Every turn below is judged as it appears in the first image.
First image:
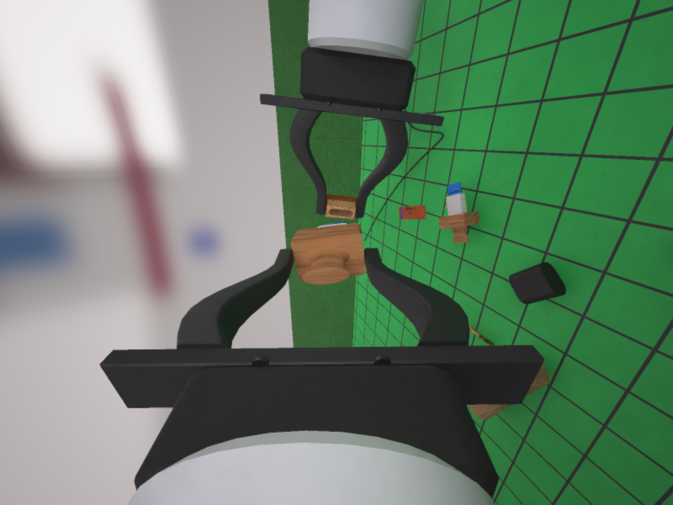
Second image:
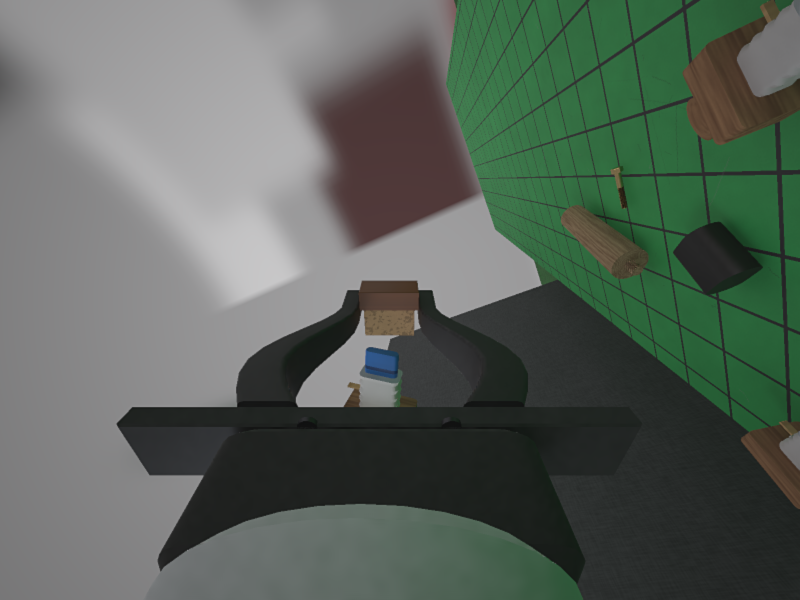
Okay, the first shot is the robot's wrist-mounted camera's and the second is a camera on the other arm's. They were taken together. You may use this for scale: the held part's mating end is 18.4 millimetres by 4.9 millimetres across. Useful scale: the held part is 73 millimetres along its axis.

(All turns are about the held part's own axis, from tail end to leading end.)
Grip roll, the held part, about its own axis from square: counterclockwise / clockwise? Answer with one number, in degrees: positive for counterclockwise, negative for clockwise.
8

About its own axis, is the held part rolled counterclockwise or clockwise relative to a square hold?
counterclockwise

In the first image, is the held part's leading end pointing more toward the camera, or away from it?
away
